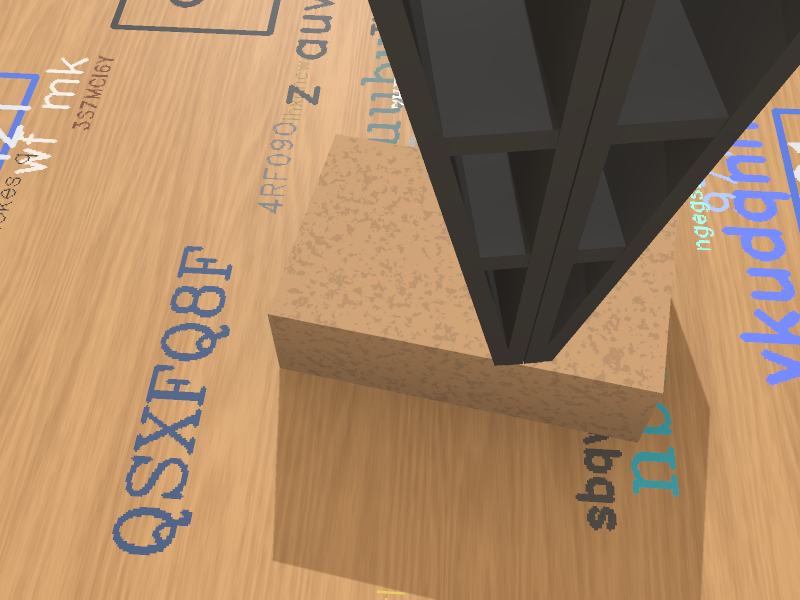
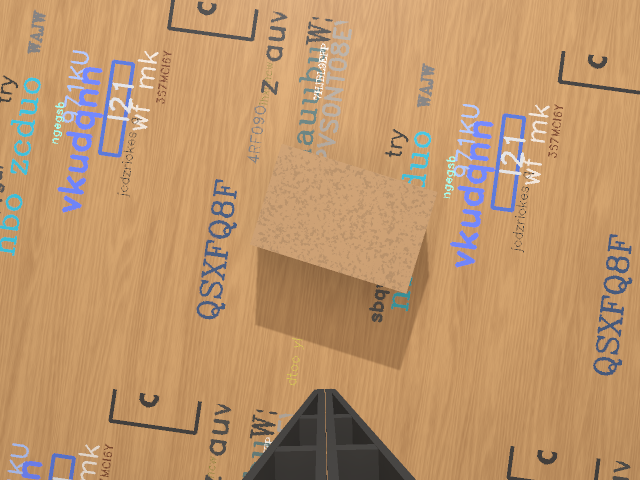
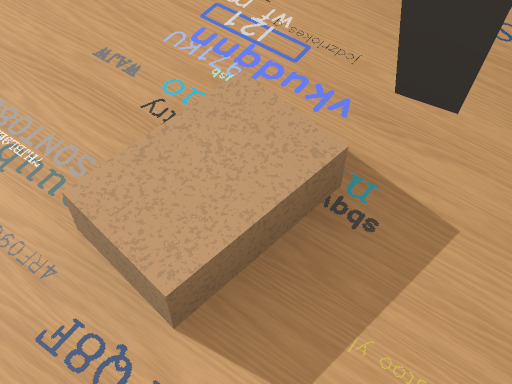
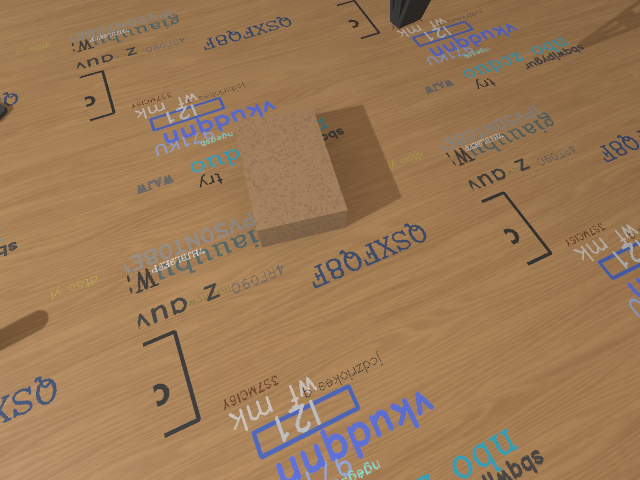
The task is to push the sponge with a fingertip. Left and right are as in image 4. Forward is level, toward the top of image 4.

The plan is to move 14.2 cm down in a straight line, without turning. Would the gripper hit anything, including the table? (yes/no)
yes
